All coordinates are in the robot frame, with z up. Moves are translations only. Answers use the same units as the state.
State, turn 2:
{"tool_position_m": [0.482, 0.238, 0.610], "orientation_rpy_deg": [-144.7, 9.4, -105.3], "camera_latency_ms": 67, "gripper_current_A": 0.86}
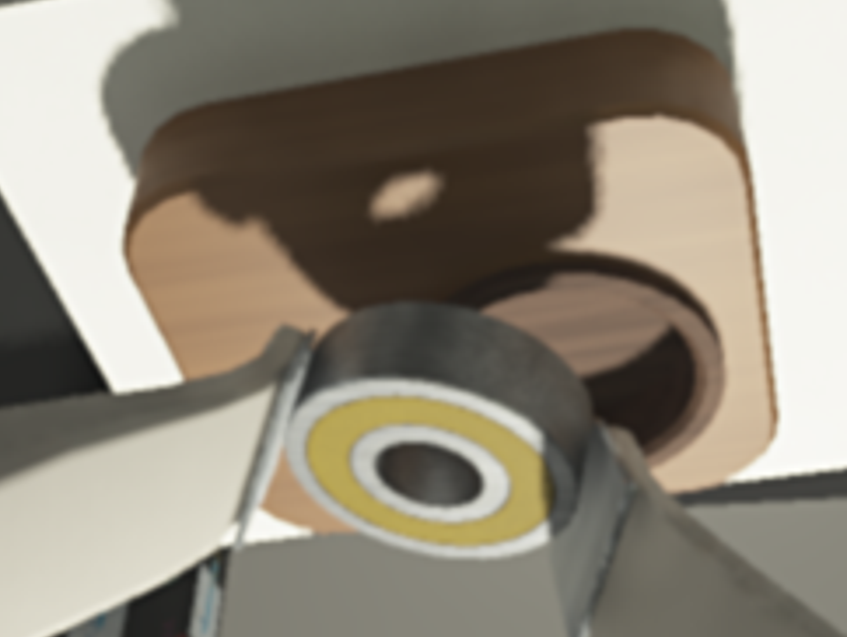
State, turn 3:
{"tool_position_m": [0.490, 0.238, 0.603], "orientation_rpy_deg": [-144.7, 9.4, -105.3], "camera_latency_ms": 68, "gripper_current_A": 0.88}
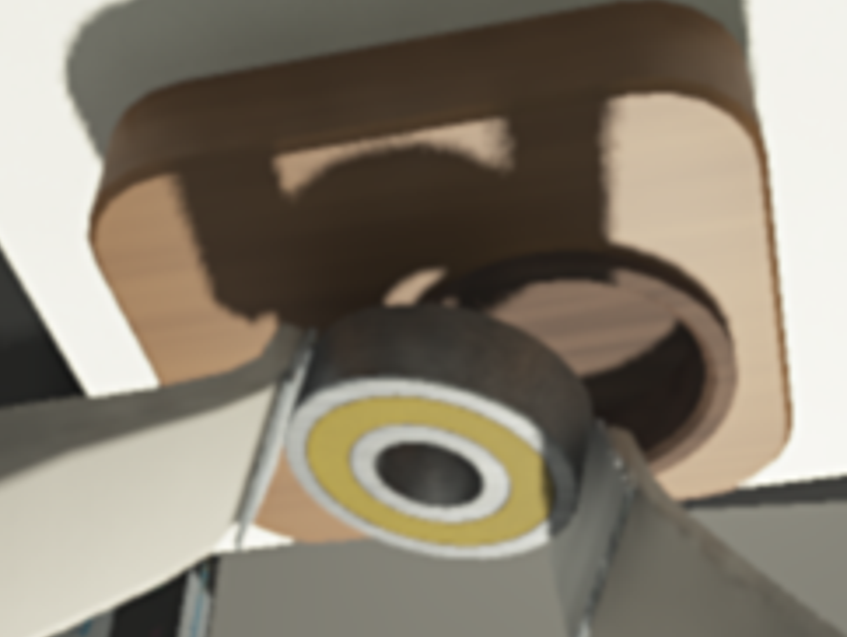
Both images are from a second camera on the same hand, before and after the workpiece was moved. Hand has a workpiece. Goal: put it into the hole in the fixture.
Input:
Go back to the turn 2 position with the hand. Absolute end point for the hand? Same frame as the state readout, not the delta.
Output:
[0.482, 0.238, 0.610]
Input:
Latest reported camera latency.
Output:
68 ms
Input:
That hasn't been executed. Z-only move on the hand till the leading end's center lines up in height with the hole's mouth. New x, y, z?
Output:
[0.490, 0.238, 0.598]
